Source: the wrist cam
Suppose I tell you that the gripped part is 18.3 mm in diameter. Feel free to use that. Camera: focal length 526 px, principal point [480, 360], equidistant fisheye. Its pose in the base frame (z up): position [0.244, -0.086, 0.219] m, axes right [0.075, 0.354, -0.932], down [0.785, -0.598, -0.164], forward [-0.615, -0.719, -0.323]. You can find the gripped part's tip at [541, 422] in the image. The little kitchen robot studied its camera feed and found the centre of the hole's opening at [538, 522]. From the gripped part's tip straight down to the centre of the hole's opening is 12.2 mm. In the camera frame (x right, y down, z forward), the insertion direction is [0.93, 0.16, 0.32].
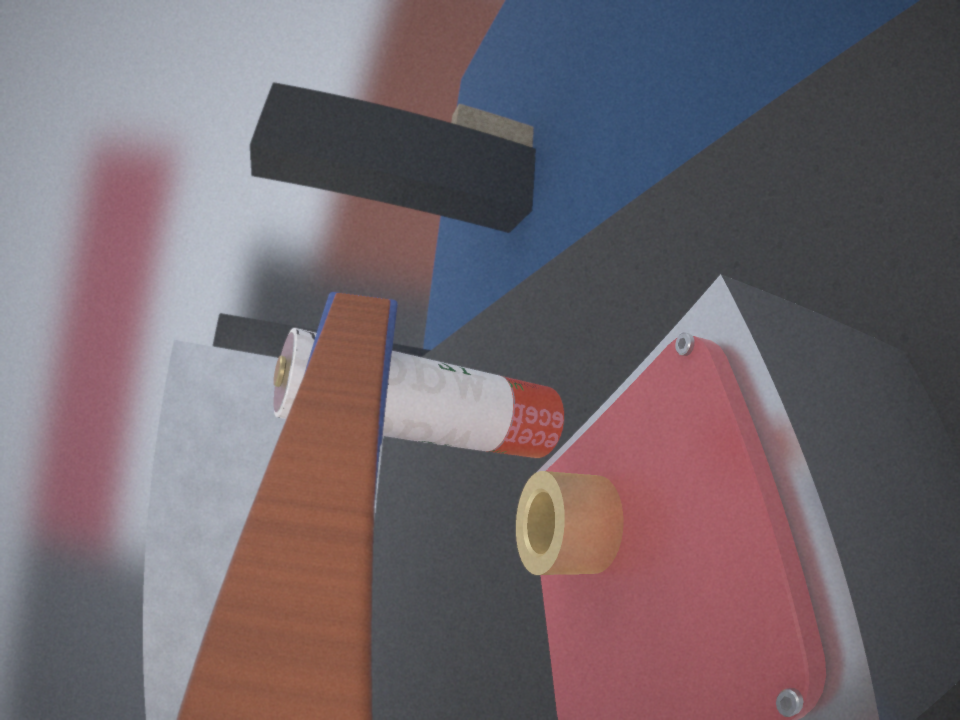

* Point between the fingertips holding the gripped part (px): [358, 357]
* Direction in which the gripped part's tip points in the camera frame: [0.85, 0.21, 0.49]
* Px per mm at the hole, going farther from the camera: 1.6
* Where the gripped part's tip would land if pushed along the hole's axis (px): [582, 427]
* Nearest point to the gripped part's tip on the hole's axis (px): [500, 521]
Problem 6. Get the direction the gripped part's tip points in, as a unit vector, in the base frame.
[-0.08, -0.18, -0.98]
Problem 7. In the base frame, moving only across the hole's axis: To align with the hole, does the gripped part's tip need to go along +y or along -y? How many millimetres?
30.9 mm -y
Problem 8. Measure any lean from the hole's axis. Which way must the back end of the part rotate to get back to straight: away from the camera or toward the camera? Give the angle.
Away from the camera, 11.1°
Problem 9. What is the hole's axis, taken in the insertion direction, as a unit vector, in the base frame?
[0.00, 0.00, -1.00]
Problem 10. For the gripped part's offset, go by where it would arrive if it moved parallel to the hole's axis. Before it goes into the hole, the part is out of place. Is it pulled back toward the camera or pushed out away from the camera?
Pulled back
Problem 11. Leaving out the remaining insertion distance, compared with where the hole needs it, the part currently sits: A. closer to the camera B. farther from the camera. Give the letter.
A
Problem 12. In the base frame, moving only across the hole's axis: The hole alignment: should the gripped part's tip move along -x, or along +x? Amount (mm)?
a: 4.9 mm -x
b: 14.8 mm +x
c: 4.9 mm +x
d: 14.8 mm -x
b
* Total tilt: 11.1°
